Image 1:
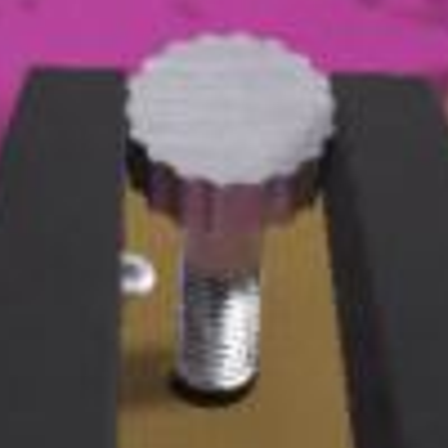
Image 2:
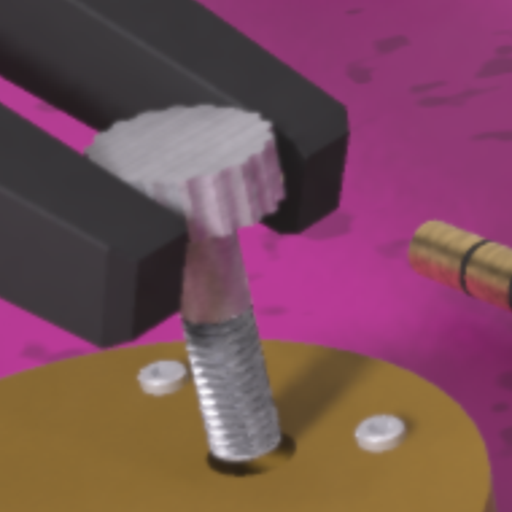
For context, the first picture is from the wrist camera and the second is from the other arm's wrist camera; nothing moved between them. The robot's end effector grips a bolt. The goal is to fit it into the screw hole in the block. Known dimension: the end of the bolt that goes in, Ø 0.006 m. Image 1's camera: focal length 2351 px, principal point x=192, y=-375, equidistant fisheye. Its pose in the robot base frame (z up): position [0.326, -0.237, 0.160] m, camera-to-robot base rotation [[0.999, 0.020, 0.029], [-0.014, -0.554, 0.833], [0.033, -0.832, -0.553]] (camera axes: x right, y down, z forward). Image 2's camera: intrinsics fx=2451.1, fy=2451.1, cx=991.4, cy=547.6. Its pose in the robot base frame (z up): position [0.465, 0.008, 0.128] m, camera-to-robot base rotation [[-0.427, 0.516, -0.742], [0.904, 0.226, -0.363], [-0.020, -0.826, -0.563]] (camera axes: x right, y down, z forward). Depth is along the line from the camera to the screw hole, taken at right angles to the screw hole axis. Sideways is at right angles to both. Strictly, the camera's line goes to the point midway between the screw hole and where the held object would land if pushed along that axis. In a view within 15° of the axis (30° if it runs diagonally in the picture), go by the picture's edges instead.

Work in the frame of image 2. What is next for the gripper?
It's lined up and straight, so guide it straight in.
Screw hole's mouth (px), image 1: x=209, y=370
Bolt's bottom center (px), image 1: x=214, y=362
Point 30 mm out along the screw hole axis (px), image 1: x=227, y=92
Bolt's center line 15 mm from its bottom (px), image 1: x=223, y=231
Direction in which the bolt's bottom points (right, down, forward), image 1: [-0.03, 0.83, 0.55]
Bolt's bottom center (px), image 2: x=246, y=443
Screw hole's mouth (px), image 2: x=251, y=452
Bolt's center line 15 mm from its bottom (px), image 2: x=210, y=286
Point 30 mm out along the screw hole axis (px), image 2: x=178, y=125
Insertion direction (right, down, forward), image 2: [0.02, 0.83, 0.56]
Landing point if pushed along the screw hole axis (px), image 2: x=248, y=454
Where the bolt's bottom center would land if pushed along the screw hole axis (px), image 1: x=214, y=370
